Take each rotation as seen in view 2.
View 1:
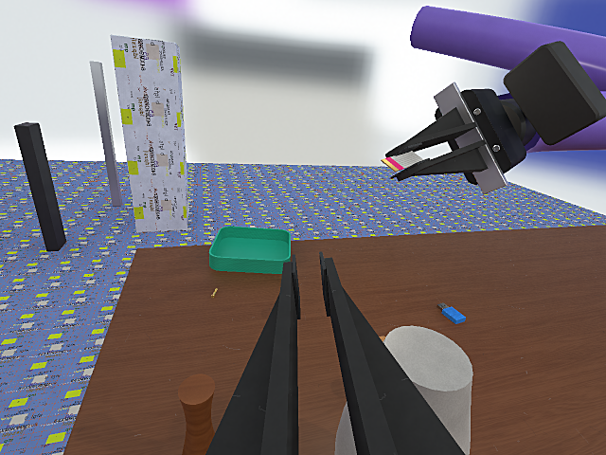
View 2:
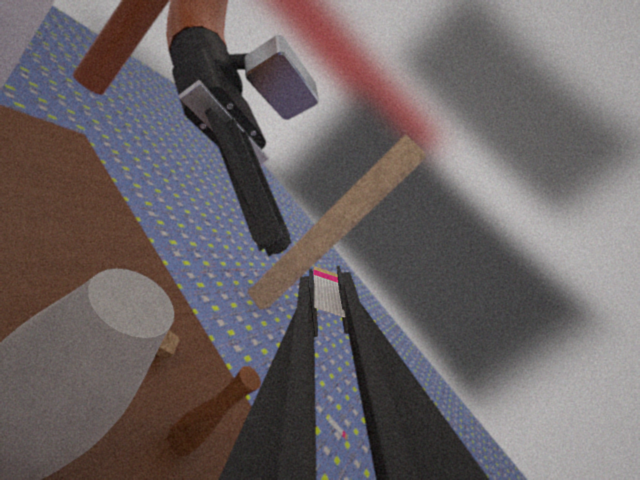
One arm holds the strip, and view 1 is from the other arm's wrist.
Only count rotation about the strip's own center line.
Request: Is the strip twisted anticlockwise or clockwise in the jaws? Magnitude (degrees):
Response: Clockwise, 26°
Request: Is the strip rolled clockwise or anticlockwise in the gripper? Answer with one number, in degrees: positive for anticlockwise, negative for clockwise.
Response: -26
